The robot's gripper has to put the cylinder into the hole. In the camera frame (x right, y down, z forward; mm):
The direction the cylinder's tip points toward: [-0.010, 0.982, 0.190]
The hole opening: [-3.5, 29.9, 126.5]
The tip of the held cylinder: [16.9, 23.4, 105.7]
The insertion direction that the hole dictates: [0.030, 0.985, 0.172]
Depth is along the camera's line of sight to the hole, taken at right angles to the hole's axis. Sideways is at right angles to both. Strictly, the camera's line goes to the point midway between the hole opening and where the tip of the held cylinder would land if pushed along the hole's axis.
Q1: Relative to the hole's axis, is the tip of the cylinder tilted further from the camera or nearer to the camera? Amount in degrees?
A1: Further, 1 degree
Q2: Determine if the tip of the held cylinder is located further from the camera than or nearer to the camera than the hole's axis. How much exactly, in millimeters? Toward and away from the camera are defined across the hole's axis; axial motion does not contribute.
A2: Nearer, 18.4 mm
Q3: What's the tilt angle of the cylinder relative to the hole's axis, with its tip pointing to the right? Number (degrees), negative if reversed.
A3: -2
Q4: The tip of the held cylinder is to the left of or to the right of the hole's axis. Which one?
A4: Right
